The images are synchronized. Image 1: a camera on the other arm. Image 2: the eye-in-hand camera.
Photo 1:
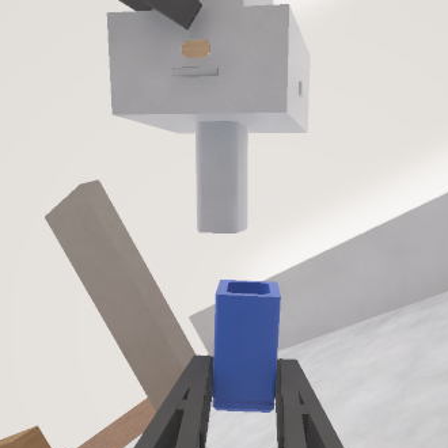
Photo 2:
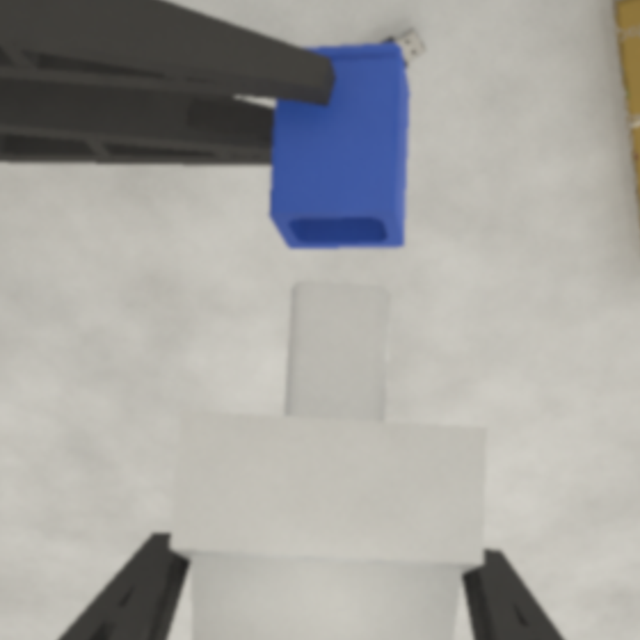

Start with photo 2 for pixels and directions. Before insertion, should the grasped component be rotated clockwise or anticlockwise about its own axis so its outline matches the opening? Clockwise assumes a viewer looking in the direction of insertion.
anticlockwise
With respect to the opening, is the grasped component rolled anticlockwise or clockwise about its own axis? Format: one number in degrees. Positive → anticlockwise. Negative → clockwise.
-11
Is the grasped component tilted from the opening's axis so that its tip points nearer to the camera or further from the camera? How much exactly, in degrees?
further, 2°
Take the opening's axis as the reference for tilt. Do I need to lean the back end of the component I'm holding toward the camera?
No.
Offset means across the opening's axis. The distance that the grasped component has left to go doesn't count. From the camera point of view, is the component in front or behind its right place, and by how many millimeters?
In front, 6.5 mm
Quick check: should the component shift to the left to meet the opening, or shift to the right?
It should shift to the left.
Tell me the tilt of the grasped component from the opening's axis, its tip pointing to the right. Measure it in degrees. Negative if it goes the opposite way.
0
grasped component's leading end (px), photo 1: (223, 230)
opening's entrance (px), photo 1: (248, 287)
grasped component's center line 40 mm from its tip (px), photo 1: (222, 34)
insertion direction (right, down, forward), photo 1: [-0.05, 0.97, 0.25]
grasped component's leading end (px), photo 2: (341, 294)
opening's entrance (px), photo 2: (338, 230)
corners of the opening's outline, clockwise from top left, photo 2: (285, 219), (381, 216), (389, 242), (299, 244)
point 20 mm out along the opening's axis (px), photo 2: (332, 358)
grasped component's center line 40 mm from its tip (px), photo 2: (326, 570)
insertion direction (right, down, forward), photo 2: [0.04, -0.99, 0.11]
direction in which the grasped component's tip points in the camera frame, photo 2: [0.05, -0.99, 0.15]
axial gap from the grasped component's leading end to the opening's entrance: 12.3 mm
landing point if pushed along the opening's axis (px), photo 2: (344, 213)
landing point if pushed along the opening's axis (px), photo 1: (221, 284)
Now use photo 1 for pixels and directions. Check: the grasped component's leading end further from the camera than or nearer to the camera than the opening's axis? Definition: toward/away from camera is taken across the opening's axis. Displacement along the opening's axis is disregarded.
further
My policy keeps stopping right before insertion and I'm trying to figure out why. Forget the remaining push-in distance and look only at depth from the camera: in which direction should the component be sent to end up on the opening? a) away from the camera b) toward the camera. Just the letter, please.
b
